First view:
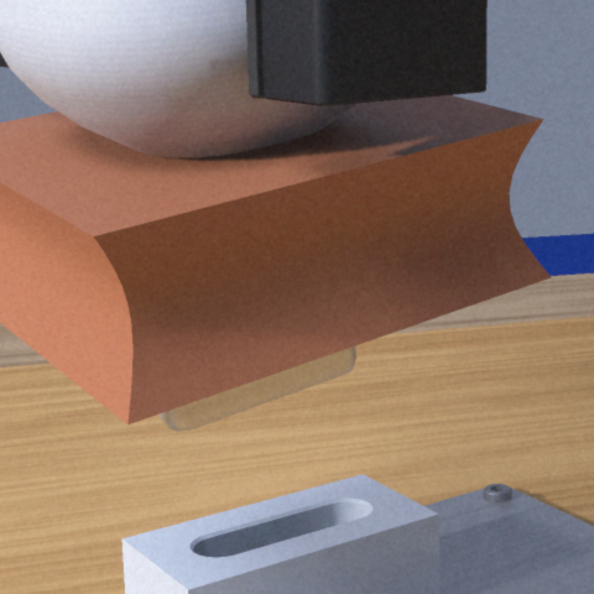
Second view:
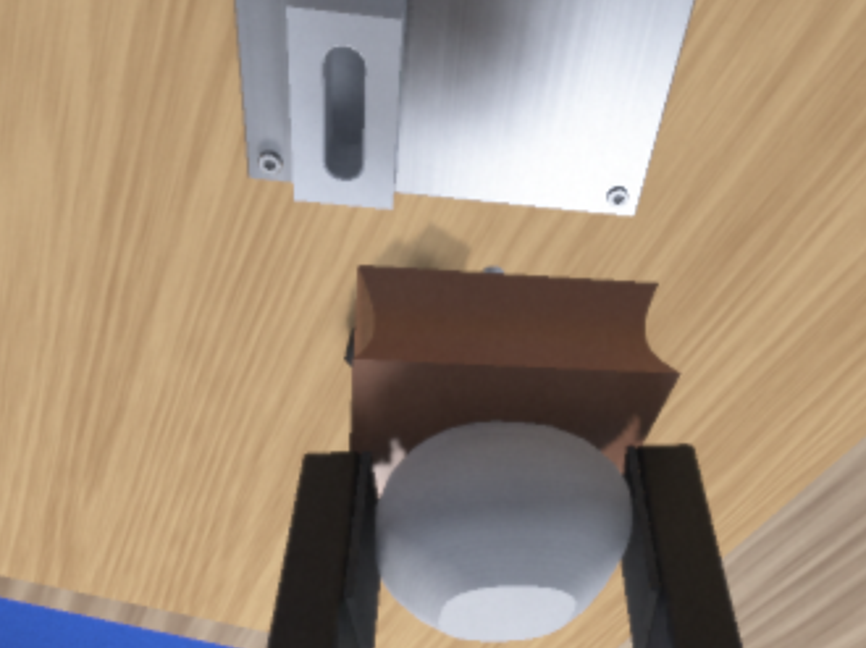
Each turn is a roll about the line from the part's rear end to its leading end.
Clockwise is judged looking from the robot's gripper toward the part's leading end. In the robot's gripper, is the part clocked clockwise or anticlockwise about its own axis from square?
clockwise
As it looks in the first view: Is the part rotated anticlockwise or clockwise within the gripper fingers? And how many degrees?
9.6 degrees clockwise
